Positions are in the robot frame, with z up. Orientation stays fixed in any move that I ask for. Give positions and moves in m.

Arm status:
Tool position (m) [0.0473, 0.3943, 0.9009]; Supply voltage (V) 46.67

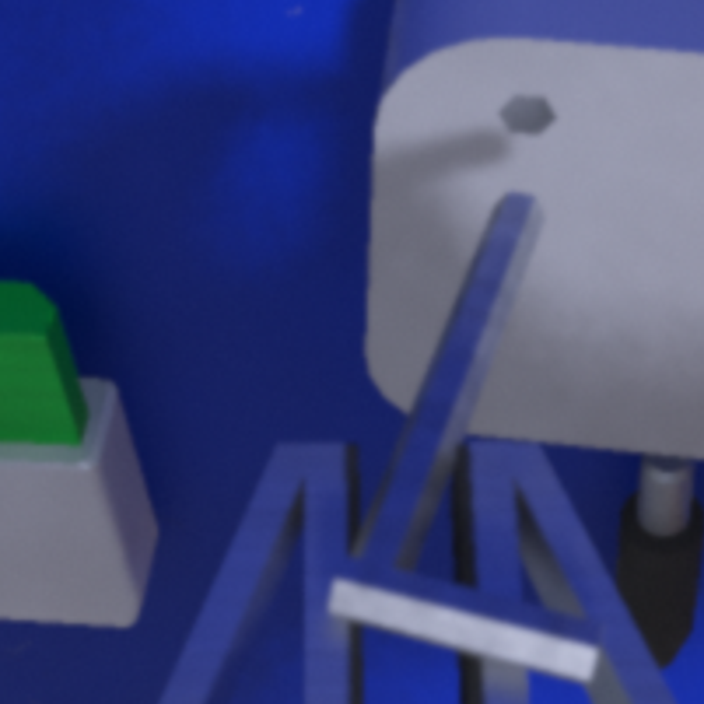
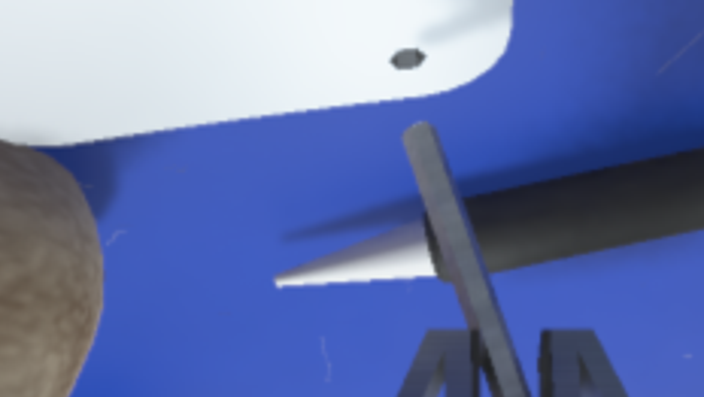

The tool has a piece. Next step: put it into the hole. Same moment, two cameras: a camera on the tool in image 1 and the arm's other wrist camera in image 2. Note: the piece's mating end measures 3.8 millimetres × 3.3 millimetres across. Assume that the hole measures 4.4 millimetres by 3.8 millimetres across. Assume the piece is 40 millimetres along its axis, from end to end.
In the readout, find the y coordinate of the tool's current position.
0.3943

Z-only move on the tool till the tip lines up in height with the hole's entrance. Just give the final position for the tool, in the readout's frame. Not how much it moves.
[0.0473, 0.3943, 0.8913]
